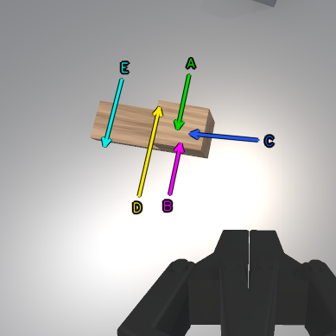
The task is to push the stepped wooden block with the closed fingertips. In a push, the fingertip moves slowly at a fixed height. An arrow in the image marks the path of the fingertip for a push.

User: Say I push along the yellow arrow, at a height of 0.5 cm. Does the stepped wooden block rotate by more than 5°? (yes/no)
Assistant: yes

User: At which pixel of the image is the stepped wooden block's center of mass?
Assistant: [169, 129]

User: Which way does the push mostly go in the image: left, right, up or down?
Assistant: up
